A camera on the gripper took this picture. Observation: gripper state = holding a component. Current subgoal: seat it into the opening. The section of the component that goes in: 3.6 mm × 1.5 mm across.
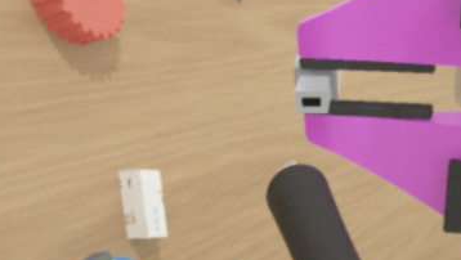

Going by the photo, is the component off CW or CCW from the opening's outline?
It's off 30° CCW.
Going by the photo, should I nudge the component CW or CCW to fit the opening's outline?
Nudge it 30° CW.
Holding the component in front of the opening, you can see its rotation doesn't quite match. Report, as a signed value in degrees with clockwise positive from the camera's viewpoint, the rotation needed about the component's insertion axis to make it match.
+30 degrees
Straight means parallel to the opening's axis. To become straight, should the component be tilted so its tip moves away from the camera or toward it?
It should be tilted so its tip moves toward the camera.
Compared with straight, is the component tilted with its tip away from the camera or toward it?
It's tilted with its tip away from the camera.
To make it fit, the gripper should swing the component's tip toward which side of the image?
Right
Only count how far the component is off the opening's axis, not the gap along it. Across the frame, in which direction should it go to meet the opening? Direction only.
right
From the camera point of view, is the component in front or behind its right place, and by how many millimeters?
Behind, 3.0 mm
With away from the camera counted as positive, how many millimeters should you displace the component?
-3.0 mm
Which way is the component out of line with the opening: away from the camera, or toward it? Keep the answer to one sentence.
It is out of line away from the camera.
